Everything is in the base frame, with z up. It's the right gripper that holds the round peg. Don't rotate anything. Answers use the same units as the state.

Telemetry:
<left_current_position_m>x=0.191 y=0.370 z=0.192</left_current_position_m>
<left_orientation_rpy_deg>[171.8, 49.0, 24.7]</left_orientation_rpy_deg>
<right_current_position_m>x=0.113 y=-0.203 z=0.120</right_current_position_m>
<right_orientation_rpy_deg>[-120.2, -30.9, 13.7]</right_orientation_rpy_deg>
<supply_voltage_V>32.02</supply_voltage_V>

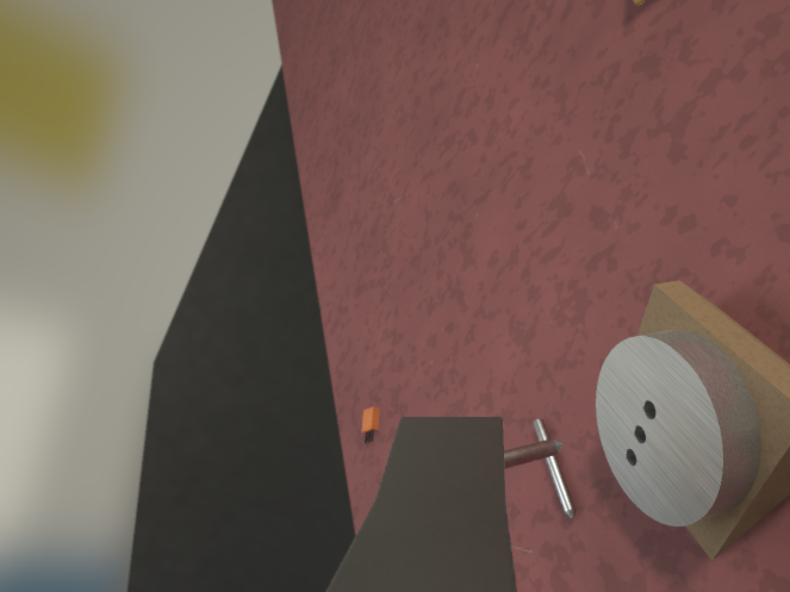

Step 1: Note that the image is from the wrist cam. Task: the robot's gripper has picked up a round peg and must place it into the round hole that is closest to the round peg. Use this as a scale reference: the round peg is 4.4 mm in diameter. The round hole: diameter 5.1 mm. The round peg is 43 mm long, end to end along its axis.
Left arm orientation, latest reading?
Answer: [171.8, 49.0, 24.7]

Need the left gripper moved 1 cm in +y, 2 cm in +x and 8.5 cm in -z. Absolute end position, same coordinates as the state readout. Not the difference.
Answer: x=0.211 y=0.380 z=0.107
